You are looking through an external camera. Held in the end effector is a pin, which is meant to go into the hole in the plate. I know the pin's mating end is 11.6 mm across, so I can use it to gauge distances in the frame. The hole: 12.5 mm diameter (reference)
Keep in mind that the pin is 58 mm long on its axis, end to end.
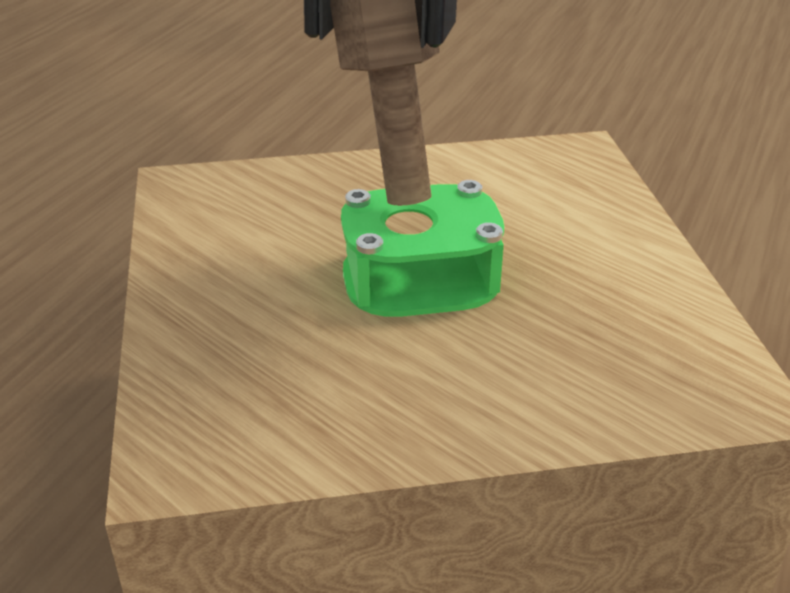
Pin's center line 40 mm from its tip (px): (387, 40)
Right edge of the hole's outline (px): (433, 218)
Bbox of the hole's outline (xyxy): [385, 206, 433, 231]

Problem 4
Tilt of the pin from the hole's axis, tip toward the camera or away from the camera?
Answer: Toward

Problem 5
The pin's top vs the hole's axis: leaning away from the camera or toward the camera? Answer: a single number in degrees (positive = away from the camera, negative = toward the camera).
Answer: 15
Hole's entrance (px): (409, 218)

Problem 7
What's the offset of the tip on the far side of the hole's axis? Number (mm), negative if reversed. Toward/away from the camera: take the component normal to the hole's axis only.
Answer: 0.0
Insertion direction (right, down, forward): [0.00, 0.80, 0.60]
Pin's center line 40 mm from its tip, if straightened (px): (410, 50)
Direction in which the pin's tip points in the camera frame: [0.14, 0.92, 0.36]
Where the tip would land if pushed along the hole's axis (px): (409, 218)
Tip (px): (409, 198)

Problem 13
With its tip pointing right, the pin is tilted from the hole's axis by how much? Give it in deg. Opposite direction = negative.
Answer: 8

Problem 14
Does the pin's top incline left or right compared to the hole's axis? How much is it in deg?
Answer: Left, 8°
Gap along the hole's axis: 6.0 mm
